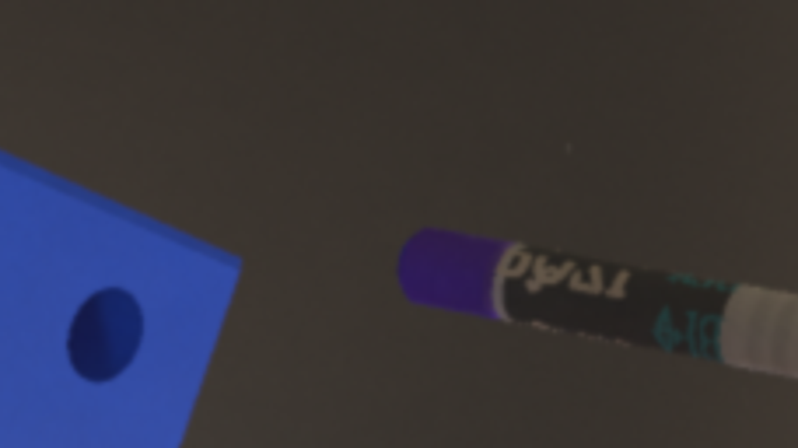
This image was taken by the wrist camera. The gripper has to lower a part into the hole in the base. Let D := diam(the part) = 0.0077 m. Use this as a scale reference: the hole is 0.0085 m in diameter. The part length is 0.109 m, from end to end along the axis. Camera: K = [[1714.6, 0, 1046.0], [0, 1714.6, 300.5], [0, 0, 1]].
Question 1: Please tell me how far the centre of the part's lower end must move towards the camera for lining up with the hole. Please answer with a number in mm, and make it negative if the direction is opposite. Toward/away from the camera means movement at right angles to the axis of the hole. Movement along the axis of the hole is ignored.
23.7
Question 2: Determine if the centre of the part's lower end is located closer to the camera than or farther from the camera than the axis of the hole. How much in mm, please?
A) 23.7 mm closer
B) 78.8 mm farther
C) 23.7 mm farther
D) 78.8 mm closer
C
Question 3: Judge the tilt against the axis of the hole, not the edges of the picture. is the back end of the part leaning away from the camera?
yes
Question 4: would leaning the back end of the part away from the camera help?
no
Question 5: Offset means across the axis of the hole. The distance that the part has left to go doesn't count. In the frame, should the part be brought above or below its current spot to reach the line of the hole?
Below
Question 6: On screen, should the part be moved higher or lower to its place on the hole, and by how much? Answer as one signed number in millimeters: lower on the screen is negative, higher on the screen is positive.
-12.1 mm
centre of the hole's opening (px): (106,334)
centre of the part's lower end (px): (414,263)
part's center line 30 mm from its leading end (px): (693,316)
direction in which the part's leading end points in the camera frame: [-0.96, -0.17, 0.21]
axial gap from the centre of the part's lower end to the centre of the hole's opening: 12.0 mm
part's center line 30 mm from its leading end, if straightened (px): (689,316)
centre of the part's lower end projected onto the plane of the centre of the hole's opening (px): (311,243)
